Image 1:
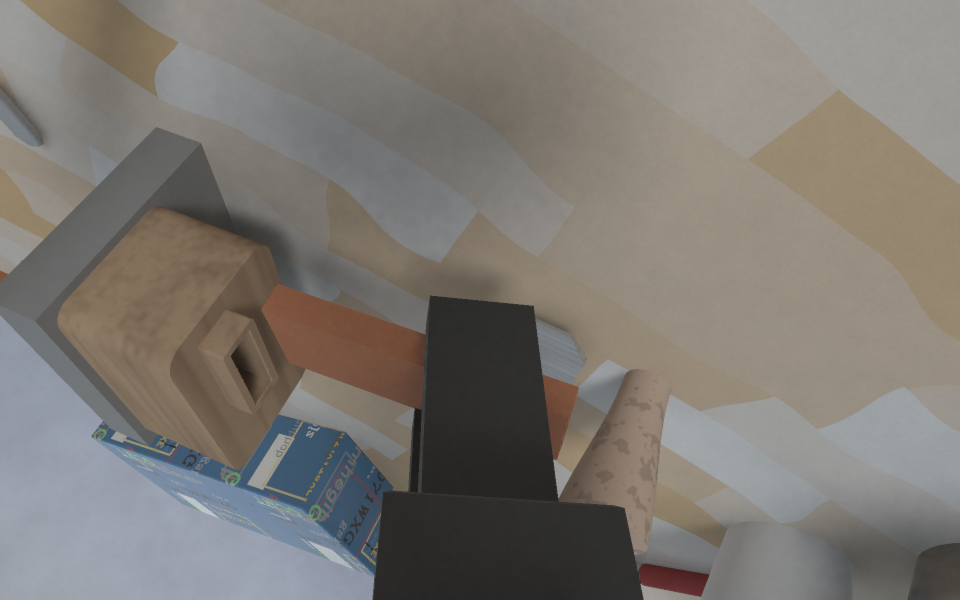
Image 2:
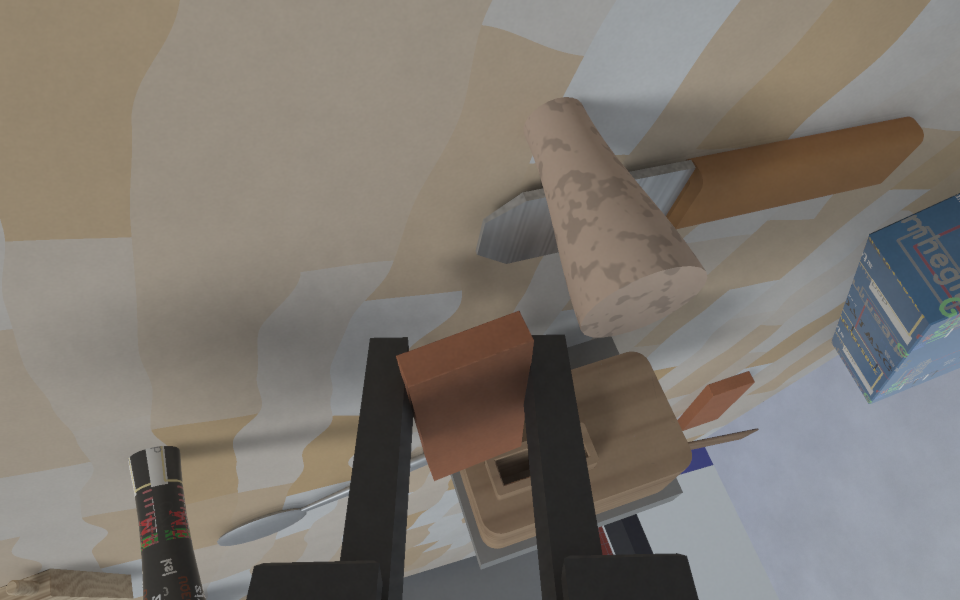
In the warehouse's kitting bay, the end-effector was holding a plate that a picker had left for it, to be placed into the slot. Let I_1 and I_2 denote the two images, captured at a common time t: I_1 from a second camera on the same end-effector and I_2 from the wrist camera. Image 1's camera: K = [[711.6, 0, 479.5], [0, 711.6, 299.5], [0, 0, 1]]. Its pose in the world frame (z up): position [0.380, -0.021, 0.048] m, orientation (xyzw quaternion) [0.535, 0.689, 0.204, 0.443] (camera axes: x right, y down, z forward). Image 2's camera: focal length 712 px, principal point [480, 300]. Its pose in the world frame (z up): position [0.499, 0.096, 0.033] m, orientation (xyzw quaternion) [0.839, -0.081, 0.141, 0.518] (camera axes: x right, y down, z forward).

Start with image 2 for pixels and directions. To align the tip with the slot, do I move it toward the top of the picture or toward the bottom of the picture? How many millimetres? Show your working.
Tip at [473, 452], slot at [542, 458]
Gap along the axis ≈ 8.9 mm
Pushed straight in, it lands at [473, 460]
Its miss has a component of 2.5 px toward the bottom of the picture
Scale that way ≈ 3.63 px/mm
Offset = 2.5 / 3.63 = 0.7 mm
Answer: up, 0.7 mm
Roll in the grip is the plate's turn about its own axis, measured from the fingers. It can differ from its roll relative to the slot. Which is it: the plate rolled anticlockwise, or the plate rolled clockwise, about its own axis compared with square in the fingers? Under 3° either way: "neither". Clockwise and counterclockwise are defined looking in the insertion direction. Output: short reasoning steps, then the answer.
Across its tip, its midline runs from [429, 469] to [516, 435]
Square in the fingers, that would run from [426, 453] to [519, 450]
So it's rolled about 21° anticlockwise
Answer: anticlockwise
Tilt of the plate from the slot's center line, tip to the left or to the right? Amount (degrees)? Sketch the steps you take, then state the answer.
Tip at [473, 452]
50 mm back along its center line: [467, 379]
If it were straight, that would be at [474, 387]
The difference has a component of 6.4 px to the left
At about 4.99 px/mm, that's 6.4 / 4.99 = 1.3 mm
Its tail end leans asin(1.3 / 50) = 1° that way, so its tip points to the right
Answer: right, 1°
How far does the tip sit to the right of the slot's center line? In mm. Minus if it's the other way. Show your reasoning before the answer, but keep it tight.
Tip at [473, 452], slot at [542, 458]
Gap along the axis ≈ 8.9 mm
Pushed straight in, it lands at [473, 460]
Its miss has a component of 68.9 px to the left
Scale that way ≈ 3.64 px/mm
Offset = 68.9 / 3.64 = 18.9 mm
Answer: -18.9
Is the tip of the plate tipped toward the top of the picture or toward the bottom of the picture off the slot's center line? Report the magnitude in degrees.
down, 2°
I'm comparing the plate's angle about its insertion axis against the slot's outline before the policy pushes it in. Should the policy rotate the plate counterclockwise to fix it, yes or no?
No.
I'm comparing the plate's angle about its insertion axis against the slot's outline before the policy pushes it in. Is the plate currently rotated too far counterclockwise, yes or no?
Yes.
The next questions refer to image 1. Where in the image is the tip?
[282, 325]
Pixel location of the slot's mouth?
[253, 369]
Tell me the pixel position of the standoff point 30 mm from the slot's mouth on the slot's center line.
[364, 416]
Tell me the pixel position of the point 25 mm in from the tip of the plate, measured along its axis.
[386, 361]
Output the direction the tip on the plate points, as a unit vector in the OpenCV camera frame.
[-0.93, -0.31, 0.18]
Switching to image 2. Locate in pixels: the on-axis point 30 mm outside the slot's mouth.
[553, 426]
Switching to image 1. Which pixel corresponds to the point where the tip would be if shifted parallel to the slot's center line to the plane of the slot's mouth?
[248, 311]
